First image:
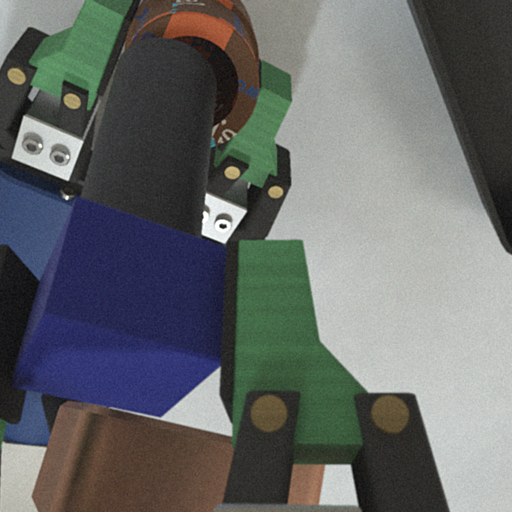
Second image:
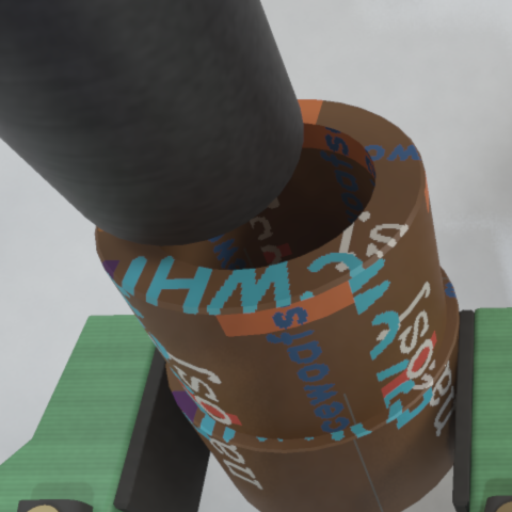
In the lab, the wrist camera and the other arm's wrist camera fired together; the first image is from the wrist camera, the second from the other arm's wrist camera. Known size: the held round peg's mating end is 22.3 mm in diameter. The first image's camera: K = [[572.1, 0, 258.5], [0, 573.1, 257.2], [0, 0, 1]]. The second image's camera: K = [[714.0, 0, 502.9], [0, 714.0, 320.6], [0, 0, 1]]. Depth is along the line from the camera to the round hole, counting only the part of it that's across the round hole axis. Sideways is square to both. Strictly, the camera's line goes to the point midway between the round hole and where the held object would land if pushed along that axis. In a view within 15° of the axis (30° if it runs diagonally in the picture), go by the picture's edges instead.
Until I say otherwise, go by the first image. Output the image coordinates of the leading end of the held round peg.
(166, 82)
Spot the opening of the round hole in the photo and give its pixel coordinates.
(190, 85)
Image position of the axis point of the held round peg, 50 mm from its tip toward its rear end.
(132, 267)
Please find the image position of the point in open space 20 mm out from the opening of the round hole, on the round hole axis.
(188, 116)
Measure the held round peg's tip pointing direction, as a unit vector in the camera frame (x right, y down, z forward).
[0.02, -0.81, 0.59]
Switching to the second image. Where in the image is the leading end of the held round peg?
(183, 138)
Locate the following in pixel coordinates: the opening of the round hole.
(263, 188)
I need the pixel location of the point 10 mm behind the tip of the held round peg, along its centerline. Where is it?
(134, 65)
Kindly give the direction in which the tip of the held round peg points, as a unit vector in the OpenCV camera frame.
[-0.03, 0.35, 0.94]
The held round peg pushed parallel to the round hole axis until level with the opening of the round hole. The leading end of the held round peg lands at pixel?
(206, 189)
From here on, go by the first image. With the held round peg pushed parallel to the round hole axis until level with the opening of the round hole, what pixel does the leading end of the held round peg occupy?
(168, 74)
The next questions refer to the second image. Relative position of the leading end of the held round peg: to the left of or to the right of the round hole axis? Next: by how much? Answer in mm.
left, 5.0 mm
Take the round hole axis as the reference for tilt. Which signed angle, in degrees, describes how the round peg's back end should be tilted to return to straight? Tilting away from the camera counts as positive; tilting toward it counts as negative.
+19°
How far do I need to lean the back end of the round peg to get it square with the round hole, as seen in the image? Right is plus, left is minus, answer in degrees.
5°
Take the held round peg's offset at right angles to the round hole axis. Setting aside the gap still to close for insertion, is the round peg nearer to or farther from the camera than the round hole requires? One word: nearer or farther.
farther
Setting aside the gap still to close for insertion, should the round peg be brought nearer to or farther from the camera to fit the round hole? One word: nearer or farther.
nearer
